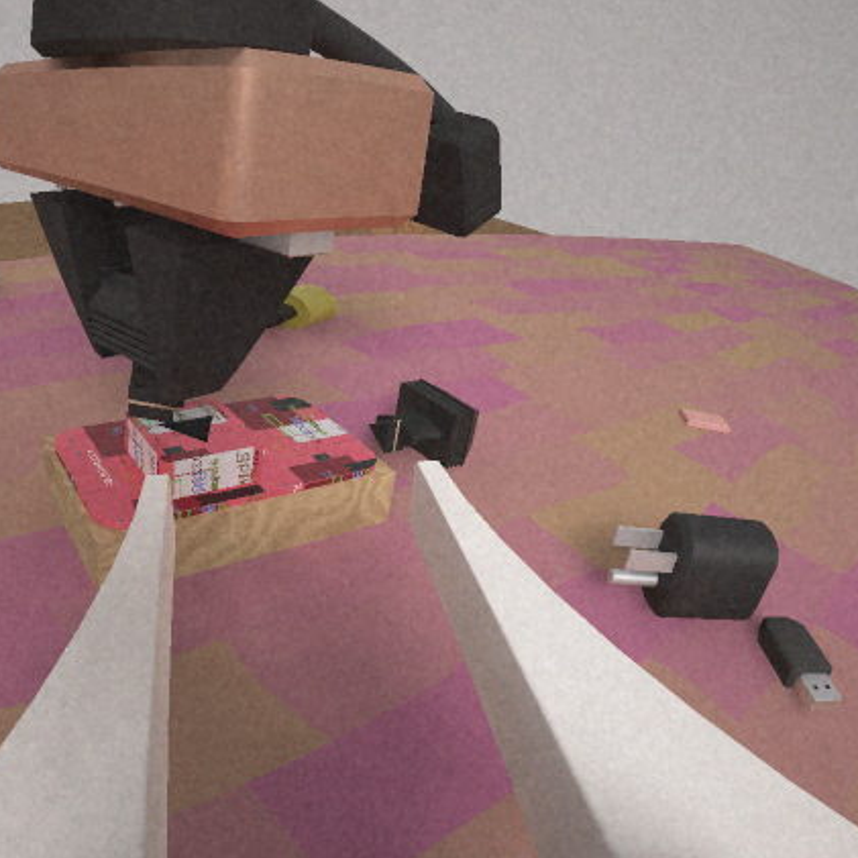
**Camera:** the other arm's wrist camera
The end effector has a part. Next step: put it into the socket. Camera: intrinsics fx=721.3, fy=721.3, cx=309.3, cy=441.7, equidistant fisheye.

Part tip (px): (155, 414)
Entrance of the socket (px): (192, 427)
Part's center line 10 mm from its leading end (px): (156, 383)
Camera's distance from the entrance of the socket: 22.0 cm
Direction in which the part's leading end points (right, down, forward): [-0.10, 0.88, 0.46]
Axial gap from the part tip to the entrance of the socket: 6.2 mm
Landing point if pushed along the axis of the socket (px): (155, 433)
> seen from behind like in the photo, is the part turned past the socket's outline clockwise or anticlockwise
anticlockwise
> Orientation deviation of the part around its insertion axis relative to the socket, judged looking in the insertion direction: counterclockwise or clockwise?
counterclockwise
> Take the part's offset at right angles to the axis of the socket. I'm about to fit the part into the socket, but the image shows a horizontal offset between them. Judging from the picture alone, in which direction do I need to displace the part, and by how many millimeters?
Right, 11.0 mm.
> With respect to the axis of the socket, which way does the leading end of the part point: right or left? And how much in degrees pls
0°
